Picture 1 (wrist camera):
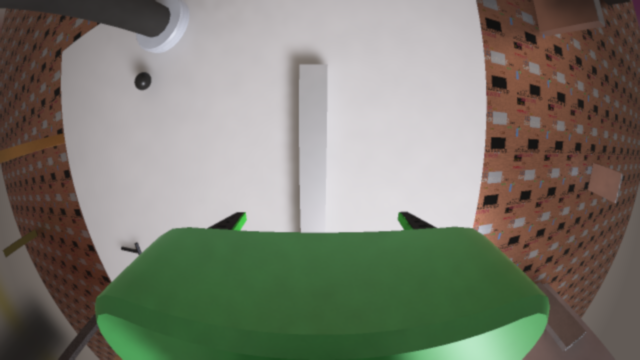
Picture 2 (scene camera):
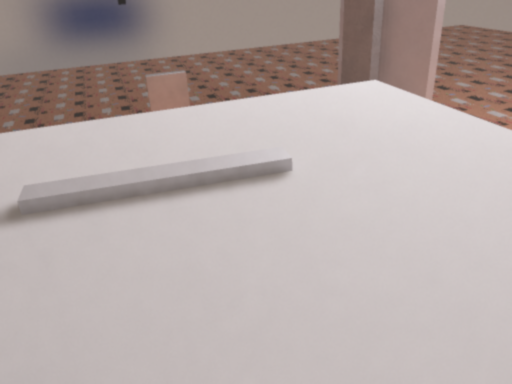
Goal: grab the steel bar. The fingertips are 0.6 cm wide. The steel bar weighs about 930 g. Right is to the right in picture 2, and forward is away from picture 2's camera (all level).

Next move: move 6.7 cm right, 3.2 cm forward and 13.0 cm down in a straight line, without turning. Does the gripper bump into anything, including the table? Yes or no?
No
